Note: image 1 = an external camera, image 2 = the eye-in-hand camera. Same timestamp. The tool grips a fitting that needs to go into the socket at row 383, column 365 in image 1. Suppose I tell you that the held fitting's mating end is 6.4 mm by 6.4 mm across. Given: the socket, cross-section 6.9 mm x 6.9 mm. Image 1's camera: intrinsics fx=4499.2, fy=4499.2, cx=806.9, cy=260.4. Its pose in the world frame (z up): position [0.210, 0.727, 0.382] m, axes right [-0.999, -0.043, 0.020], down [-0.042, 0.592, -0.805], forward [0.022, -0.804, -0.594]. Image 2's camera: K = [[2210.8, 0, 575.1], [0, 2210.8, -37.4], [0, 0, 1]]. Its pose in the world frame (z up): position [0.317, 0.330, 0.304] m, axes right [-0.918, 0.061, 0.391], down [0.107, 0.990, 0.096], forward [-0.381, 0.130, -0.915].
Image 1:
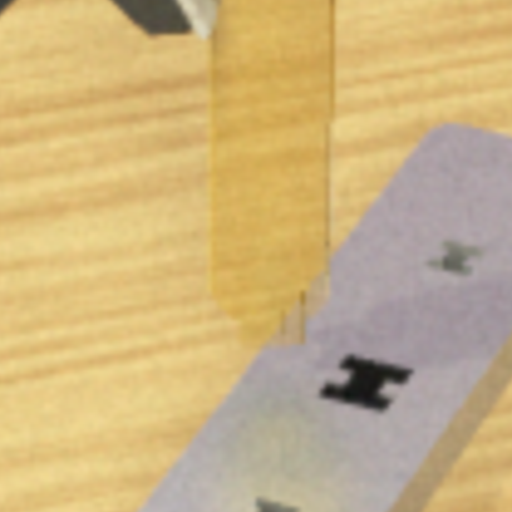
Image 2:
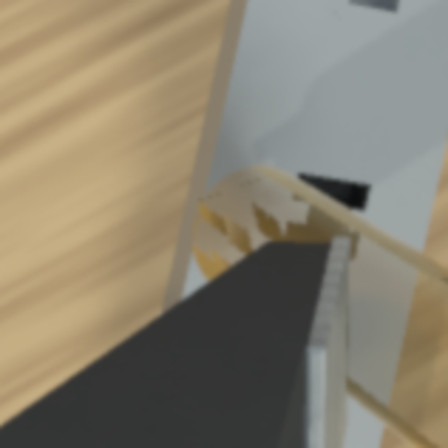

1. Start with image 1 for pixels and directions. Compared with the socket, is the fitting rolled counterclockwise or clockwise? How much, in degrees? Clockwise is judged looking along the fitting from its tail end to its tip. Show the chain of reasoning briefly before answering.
Across its tip, its midline runs from (237, 327) to (302, 326)
Matched to the socket, that would run from (240, 317) to (299, 335)
So it's rolled about 27° counterclockwise
So: Counterclockwise, 27 degrees

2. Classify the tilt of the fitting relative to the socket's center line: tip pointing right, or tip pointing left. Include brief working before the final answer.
Tip at (269, 326)
30 mm back along its center line: (272, 79)
If it were straight, that would be at (253, 73)
The difference has a component of 18.3 px right
At about 10.68 px/mm, that's 18.3 / 10.68 = 1.7 mm
Its tail end leans asin(1.7 / 30) = 3° that way, so its tip points left
So: Left

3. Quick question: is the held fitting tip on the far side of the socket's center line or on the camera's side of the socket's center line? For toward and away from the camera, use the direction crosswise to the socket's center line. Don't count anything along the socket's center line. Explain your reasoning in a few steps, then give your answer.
Image 1: tip at (269, 326), socket at (365, 383)
Image 2: tip at (238, 221), socket at (326, 216)
Let g be the gap along the axis, d the offset away from image 1's camera, and s the offset to the right in image 1
s ≈ -9.0 mm
In image 1 it looks 6.0 mm out along the axis: 0.79 g + 0.61 d + 0.01 s = 6.0
In image 2 it looks -6.2 mm out along the axis: 0.35 g - 0.73 d + 0.59 s = -6.2
Solving: g = 4.9 mm, d = 3.6 mm
So: Far side

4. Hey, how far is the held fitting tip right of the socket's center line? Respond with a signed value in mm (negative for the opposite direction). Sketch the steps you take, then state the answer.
Tip at (269, 326), socket at (365, 383)
Gap along the axis ≈ 4.9 mm
Pushed straight in, it lands at (272, 366)
Its miss has a component of 92.1 px left
Scale that way ≈ 10.19 px/mm
Offset = 92.1 / 10.19 = 9.0 mm
So: -9.0

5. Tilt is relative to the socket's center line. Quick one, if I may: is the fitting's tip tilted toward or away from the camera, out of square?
Away

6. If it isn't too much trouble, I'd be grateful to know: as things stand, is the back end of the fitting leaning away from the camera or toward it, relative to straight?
Toward
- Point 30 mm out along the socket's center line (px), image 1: (353, 132)
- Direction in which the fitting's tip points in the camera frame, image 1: [-0.08, 0.78, 0.61]
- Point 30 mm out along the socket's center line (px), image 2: (433, 291)
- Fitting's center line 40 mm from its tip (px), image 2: (409, 340)
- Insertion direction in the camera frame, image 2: [-0.39, -0.10, 0.92]
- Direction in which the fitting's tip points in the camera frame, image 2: [-0.45, -0.11, 0.89]
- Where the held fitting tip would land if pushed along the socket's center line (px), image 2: (225, 210)
